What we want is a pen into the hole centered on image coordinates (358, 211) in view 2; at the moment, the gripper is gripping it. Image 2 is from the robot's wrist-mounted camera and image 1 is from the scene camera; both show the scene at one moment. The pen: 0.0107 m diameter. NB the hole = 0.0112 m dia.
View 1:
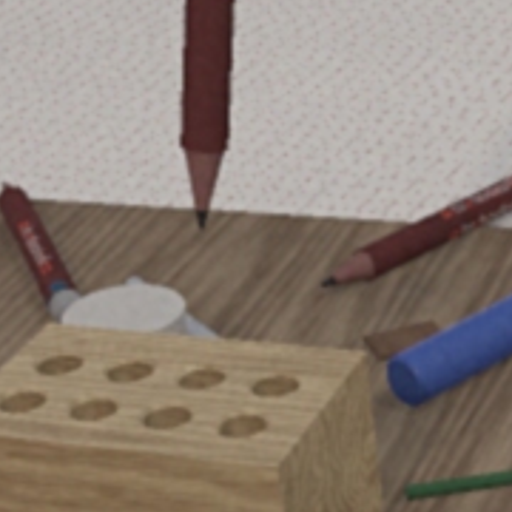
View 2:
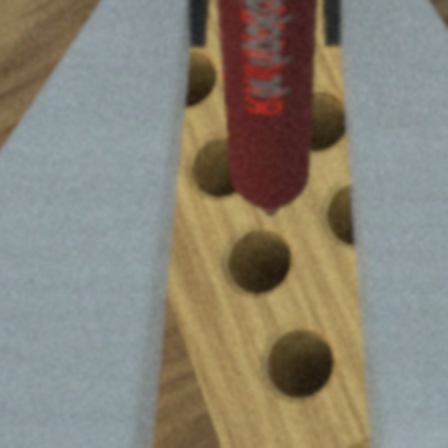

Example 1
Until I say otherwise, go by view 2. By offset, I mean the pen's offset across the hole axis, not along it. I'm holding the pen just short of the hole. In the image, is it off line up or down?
down
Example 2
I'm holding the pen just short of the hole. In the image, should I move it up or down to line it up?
up
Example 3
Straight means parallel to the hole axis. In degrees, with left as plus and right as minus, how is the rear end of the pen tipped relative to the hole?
-14°
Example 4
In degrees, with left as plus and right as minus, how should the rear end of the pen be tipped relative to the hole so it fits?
+14°
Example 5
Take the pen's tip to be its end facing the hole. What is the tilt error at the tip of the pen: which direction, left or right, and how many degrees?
Left, 14°
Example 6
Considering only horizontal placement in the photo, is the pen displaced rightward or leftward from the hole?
It's displaced leftward.
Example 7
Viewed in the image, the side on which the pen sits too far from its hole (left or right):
Left
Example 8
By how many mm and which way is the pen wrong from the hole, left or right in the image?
4.7 mm left
